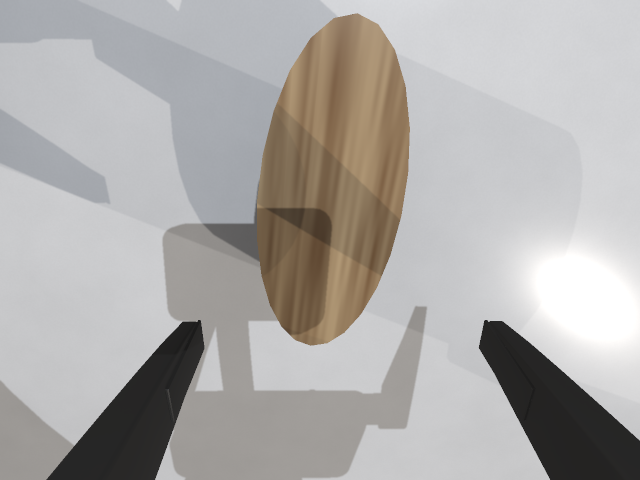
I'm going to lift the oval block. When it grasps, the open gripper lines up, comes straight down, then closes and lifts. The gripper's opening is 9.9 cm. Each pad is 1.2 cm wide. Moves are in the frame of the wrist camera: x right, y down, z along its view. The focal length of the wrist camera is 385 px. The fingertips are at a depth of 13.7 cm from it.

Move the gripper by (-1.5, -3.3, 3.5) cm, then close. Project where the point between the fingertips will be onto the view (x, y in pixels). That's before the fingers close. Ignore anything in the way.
(305, 240)

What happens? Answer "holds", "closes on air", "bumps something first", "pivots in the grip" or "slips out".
holds
